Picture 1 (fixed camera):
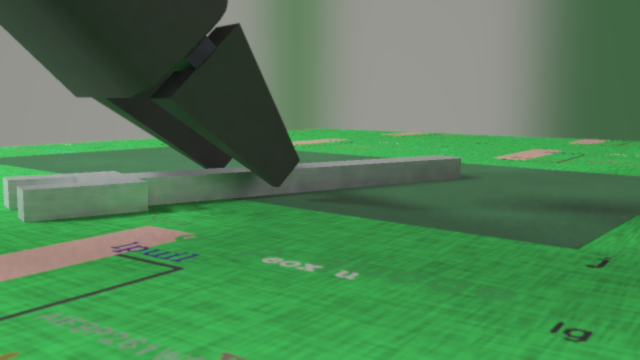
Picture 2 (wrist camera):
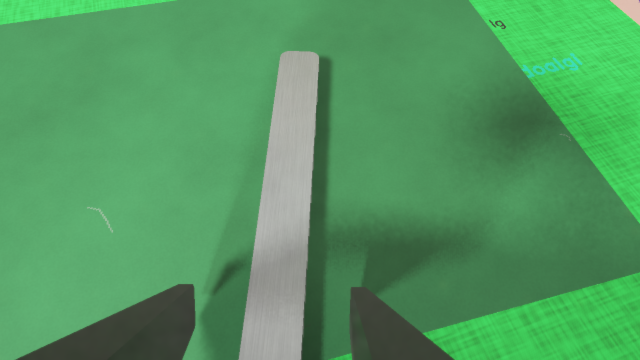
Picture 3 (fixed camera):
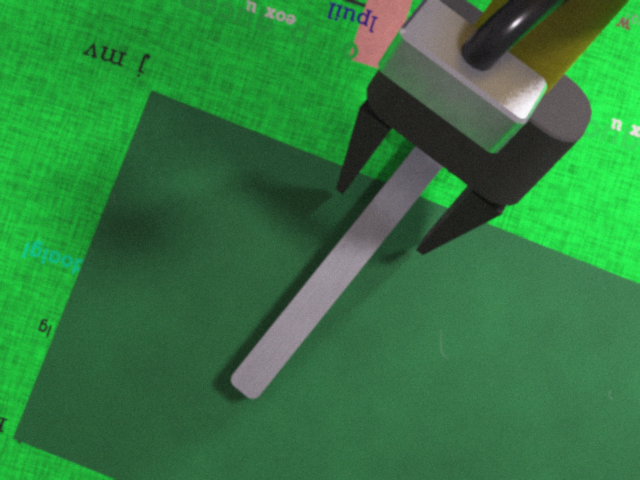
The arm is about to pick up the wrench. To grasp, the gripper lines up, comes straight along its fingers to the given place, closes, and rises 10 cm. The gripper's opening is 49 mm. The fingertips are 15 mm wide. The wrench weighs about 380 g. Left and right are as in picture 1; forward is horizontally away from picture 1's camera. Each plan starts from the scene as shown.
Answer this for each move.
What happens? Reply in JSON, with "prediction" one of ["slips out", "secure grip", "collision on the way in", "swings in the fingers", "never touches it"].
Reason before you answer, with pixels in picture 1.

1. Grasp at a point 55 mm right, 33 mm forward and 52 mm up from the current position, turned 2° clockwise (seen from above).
Open fingertips: [346, 56] and [409, 51]
Their height above the table: 63 mm
Way in: clear.
Between the pads: nothing. They close 66 mm short of it.
Answer: {"prediction": "never touches it"}

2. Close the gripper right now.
Open fingertips: [227, 163] and [284, 174]
Their height above the table: 11 mm
Way in: clear.
The fingers overlap it by 7 mm from their tips.
Width at the pads: 17 mm
Once gripped, the pads press on it head-on.
Weight: about 380 g
Center of mass: [259, 180]
The pads can hold that.
Answer: {"prediction": "secure grip"}

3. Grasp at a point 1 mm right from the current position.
Open fingertips: [228, 164] and [286, 174]
Their height above the table: 10 mm
Way in: clear.
The fingers overlap it by 8 mm from their tips.
Width at the pads: 18 mm
Once gripped, the pads press on it head-on.
Weight: about 380 g
Center of mass: [259, 180]
The pads can hold that.
Answer: {"prediction": "secure grip"}

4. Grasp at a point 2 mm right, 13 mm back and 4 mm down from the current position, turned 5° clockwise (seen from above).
Open fingertips: [232, 176] and [283, 189]
Their height above the table: 6 mm
Way in: clear.
The fingers overlap it by 14 mm from their tips.
Width at the pads: 19 mm
Once gripped, the pads press on it head-on.
Weight: about 380 g
Center of mass: [259, 180]
The pads can hold that.
Answer: {"prediction": "secure grip"}

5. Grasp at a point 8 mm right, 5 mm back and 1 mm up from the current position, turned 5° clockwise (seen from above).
Open fingertips: [247, 163] and [298, 174]
Their height above the table: 11 mm
Way in: clear.
The fingers overlap it by 7 mm from their tips.
Width at the pads: 18 mm
Once gripped, the pads press on it head-on.
Weight: about 380 g
Center of mass: [259, 180]
The pads can hold that.
Answer: {"prediction": "secure grip"}
